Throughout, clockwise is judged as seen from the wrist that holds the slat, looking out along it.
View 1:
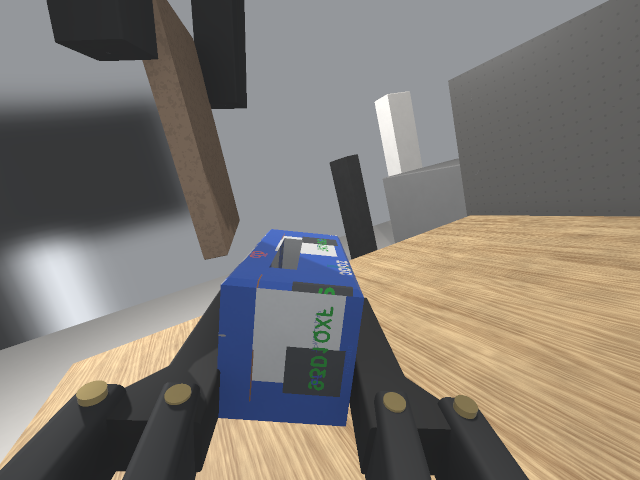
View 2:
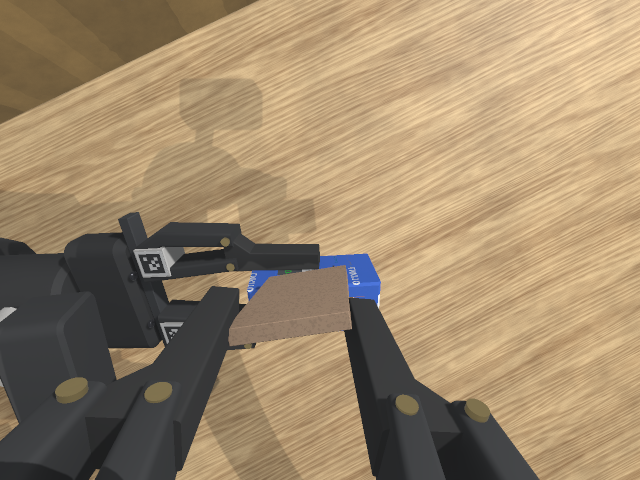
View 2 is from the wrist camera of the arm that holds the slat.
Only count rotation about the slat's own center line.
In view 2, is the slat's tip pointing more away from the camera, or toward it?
away

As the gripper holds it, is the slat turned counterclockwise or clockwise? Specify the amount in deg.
counterclockwise, 16°
